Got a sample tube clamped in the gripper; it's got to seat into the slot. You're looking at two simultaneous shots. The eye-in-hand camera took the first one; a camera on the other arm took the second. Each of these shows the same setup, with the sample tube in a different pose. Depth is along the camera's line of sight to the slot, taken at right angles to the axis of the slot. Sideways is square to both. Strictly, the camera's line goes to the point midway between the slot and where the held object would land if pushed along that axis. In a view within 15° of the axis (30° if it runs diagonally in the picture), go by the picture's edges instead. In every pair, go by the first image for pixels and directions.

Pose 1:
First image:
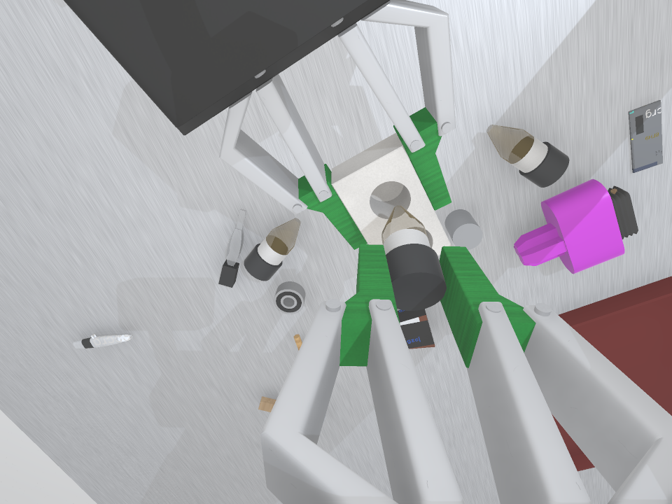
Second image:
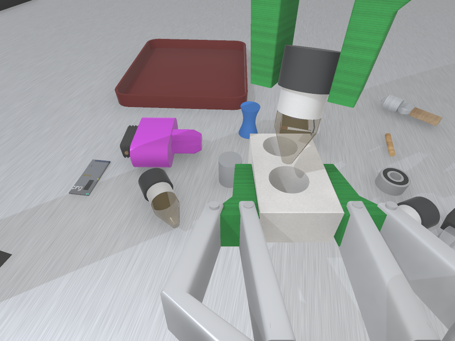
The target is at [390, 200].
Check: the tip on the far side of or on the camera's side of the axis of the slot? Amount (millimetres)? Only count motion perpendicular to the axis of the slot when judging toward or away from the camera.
Far side, 0.9 mm

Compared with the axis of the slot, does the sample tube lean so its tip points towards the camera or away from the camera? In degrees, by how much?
Towards, 13 deg
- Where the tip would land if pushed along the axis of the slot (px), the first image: [395, 200]

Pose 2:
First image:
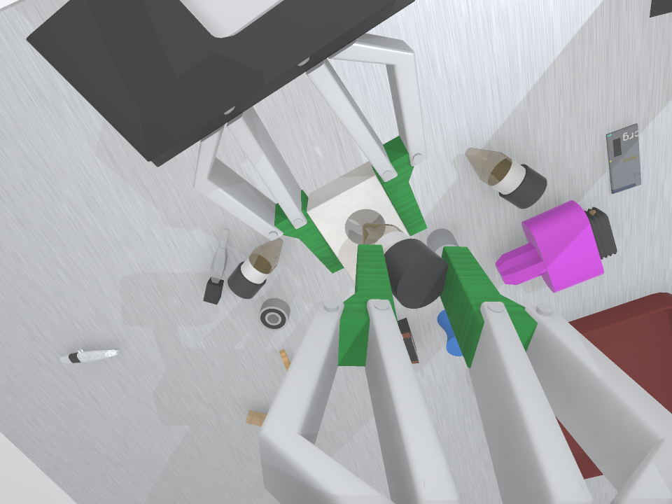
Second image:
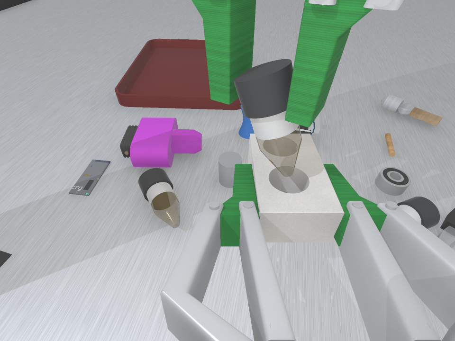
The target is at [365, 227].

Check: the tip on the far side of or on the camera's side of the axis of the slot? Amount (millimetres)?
Camera's side, 3.1 mm
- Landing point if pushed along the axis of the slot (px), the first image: [365, 221]

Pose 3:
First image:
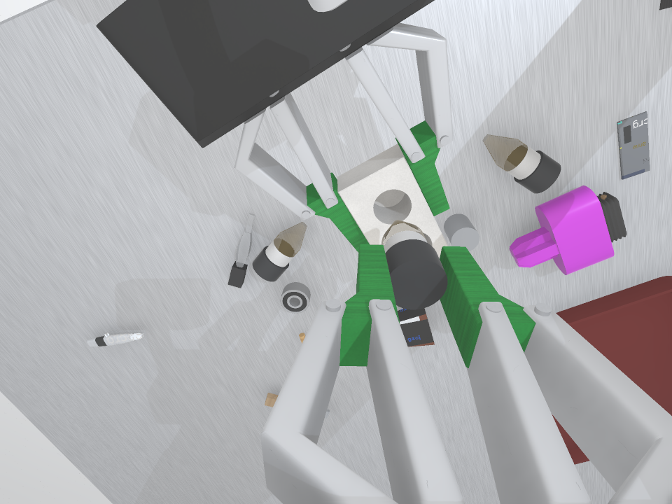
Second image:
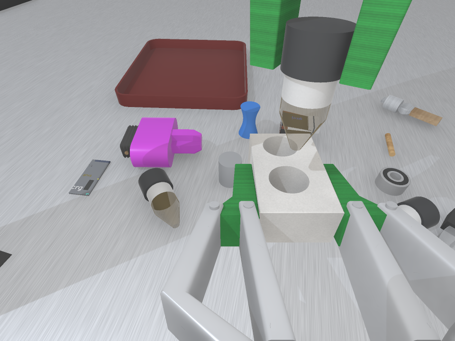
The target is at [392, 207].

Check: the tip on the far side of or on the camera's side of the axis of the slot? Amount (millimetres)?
0.0 mm

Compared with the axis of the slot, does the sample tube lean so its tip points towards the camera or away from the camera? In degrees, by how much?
0 deg
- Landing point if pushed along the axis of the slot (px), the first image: [392, 207]

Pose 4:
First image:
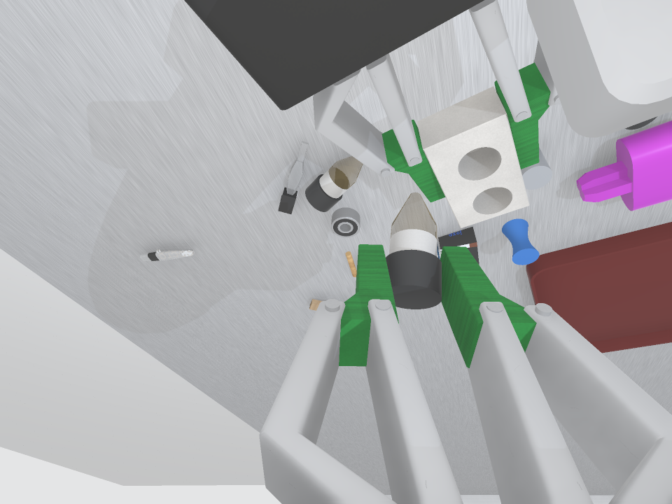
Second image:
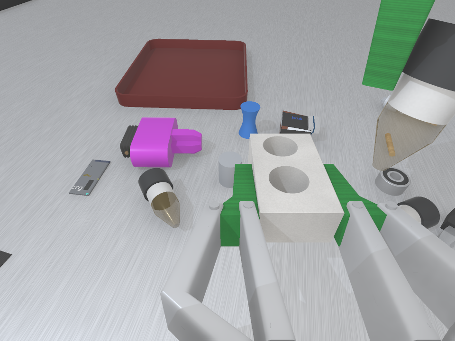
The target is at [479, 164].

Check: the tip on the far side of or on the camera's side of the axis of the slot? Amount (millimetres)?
Camera's side, 13.7 mm

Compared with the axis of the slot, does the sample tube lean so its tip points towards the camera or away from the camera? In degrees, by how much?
Towards, 5 deg
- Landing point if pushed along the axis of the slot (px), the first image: [409, 163]

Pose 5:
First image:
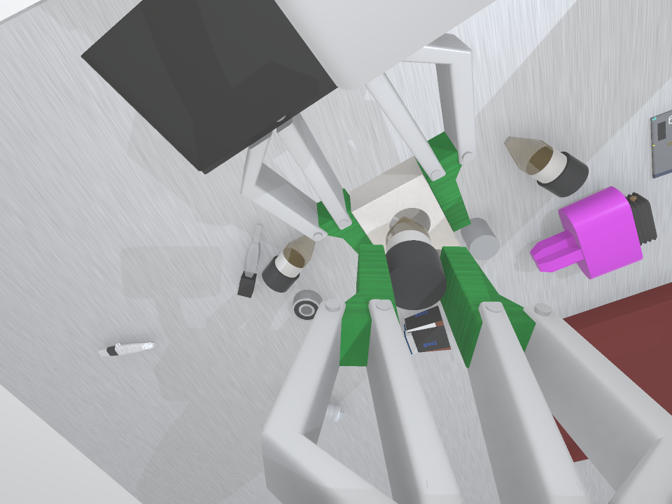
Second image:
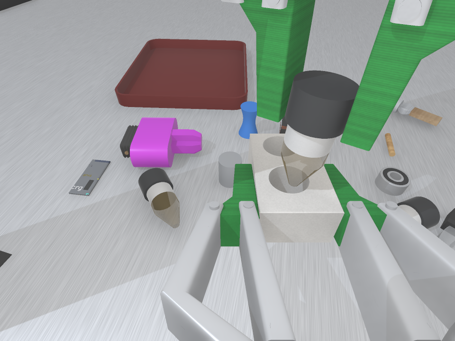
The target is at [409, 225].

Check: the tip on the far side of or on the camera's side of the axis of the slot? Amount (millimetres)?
Camera's side, 5.6 mm

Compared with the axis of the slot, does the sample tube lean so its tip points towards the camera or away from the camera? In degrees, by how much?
Away, 2 deg
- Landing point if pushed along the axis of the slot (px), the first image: [403, 217]
